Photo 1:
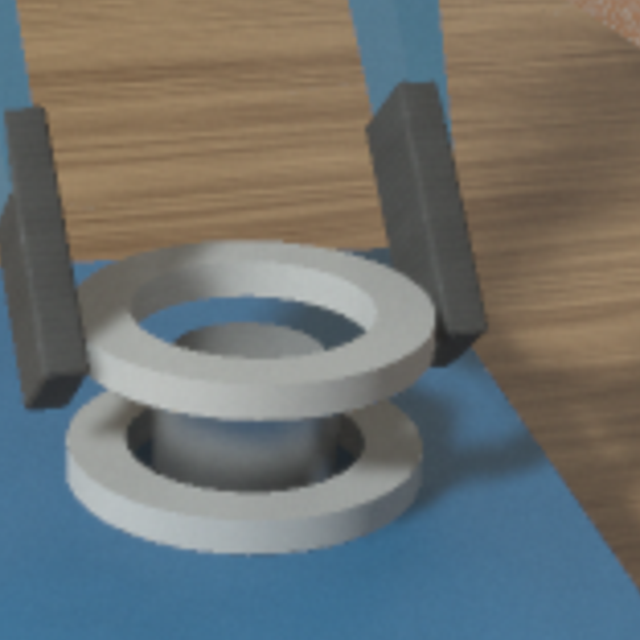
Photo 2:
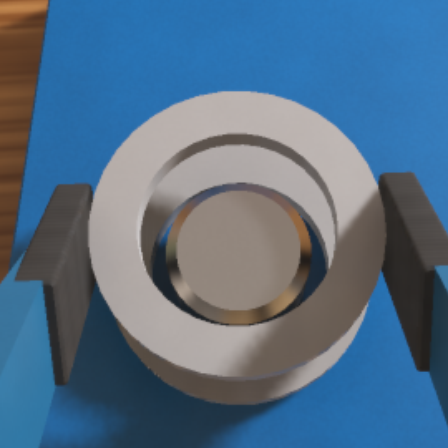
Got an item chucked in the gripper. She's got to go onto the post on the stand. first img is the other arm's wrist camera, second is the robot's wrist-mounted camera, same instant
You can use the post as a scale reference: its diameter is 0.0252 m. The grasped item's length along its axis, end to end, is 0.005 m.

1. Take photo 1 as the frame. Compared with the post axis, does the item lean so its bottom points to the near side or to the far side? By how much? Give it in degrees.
0 deg
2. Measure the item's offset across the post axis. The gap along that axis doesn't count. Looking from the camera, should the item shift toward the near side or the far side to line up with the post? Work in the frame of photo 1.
Far side
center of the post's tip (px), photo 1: (247, 353)
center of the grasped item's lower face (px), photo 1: (252, 343)
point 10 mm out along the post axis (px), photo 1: (249, 284)
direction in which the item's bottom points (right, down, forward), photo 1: [-0.05, 0.89, 0.46]
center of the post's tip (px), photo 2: (238, 249)
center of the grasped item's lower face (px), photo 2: (237, 235)
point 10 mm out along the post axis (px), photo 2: (237, 233)
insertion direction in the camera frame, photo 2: [0.00, 0.32, 0.95]
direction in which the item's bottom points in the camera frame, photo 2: [0.00, 0.32, 0.95]
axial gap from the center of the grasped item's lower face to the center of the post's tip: 2.2 mm
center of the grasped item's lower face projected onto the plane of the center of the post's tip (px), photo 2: (237, 238)
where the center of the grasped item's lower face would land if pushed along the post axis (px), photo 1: (252, 358)
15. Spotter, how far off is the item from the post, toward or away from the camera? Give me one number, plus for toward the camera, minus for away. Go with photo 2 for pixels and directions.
-1.9 mm
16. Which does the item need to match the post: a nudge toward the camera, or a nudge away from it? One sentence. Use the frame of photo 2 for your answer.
It needs a nudge toward the camera.
